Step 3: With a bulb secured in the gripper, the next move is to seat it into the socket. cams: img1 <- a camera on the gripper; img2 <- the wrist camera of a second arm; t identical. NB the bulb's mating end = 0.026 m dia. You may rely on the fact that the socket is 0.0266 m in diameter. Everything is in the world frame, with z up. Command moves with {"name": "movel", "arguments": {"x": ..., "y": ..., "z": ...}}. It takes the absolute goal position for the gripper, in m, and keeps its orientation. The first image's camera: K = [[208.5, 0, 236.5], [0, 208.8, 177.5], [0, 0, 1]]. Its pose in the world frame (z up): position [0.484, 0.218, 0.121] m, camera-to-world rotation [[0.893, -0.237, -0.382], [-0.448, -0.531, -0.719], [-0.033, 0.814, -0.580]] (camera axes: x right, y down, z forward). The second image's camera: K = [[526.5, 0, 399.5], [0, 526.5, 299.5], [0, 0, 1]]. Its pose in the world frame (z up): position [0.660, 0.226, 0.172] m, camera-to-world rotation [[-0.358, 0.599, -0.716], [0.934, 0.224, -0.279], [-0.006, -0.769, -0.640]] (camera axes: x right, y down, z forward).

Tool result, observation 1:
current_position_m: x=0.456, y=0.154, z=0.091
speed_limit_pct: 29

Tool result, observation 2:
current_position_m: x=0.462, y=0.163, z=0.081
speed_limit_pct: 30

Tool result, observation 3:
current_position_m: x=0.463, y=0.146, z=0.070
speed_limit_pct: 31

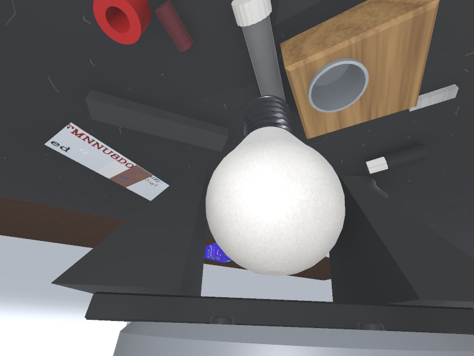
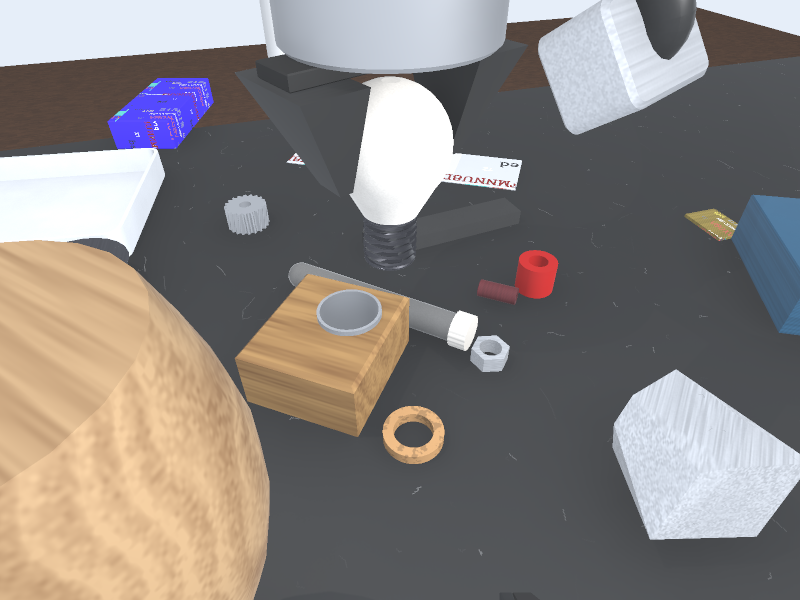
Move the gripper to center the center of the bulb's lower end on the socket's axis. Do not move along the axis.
{"name": "movel", "arguments": {"x": 0.501, "y": 0.141, "z": 0.070}}
